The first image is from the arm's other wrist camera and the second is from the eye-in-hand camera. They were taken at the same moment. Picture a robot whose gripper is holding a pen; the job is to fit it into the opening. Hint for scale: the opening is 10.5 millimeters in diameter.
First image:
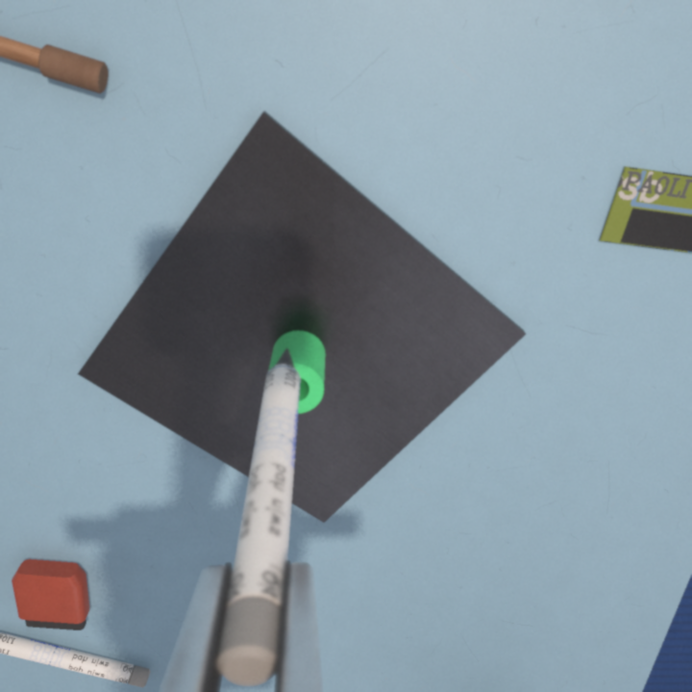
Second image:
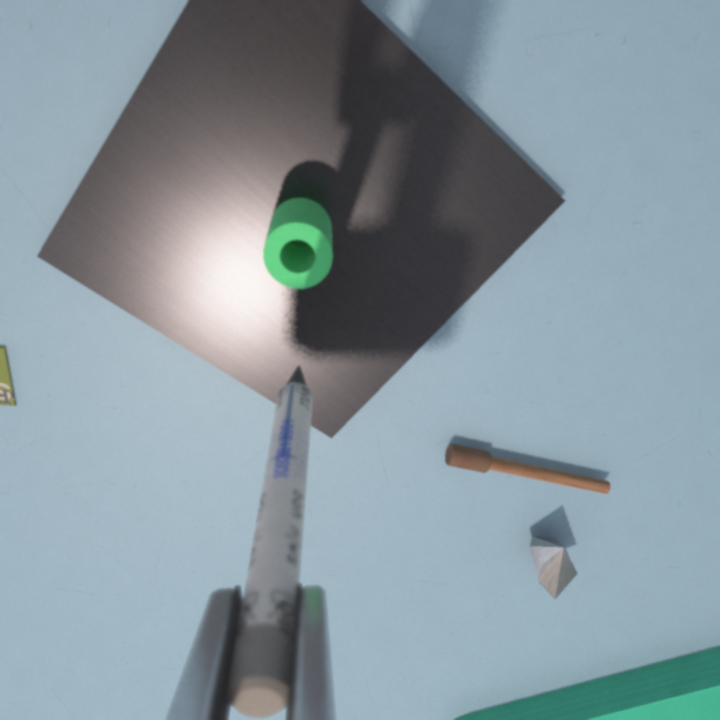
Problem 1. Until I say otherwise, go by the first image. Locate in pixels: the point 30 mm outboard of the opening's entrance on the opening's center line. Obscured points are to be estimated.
[287, 440]
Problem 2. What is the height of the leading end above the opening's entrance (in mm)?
20.0
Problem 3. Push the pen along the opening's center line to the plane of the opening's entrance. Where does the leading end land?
[291, 321]
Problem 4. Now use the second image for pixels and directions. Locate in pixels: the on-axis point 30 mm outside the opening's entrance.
[292, 299]
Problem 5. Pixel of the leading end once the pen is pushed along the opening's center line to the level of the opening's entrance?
[301, 334]
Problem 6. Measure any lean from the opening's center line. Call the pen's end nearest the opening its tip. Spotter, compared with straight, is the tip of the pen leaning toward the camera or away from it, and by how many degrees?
Away from the camera, 1.6°
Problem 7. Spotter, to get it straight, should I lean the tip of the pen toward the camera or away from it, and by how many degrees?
Toward the camera, 1.6°
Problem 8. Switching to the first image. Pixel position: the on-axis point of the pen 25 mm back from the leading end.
[281, 396]
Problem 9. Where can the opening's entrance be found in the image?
[294, 389]
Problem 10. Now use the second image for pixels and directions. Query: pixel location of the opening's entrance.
[297, 256]
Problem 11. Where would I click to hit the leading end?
[298, 367]
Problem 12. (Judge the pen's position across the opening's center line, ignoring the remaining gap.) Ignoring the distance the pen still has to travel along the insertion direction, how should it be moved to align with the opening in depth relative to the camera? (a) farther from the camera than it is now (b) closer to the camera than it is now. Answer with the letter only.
b
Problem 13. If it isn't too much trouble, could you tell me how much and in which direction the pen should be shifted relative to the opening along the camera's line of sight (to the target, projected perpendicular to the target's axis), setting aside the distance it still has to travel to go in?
25.8 mm toward the camera
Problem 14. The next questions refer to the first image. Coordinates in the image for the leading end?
[287, 349]
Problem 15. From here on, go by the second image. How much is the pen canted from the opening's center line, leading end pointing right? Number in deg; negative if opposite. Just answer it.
1.3
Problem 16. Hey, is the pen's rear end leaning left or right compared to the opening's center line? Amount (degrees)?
1.3° left
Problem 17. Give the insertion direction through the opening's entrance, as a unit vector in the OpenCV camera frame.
[-0.05, -0.51, 0.86]
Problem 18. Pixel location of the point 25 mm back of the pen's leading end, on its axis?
[293, 415]
